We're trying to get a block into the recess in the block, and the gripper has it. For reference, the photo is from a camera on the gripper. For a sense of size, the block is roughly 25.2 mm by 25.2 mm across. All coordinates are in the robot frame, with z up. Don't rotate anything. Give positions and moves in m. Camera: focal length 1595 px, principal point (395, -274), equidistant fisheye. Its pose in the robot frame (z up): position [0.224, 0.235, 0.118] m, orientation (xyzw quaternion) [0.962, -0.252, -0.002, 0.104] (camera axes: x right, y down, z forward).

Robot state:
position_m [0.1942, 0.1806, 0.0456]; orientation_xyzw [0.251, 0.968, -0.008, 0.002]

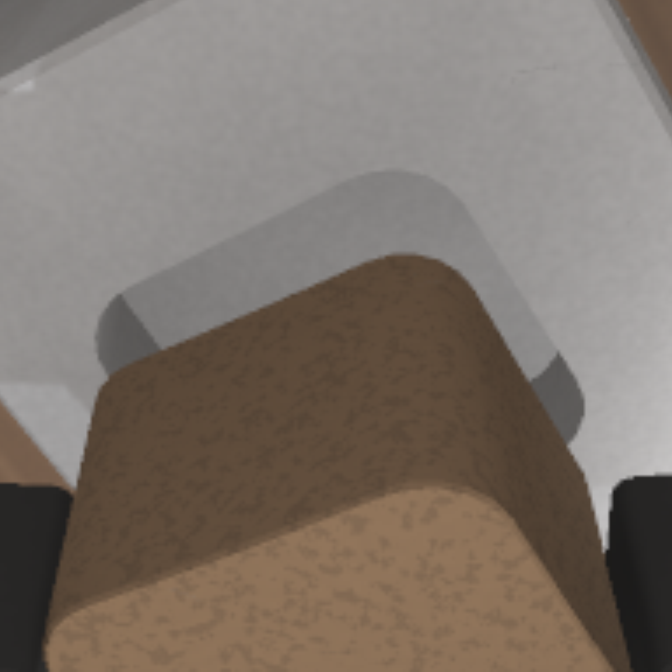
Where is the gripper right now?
[0.1942, 0.1806, 0.0456]
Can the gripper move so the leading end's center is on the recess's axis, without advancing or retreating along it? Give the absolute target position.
[0.1942, 0.1805, 0.0456]
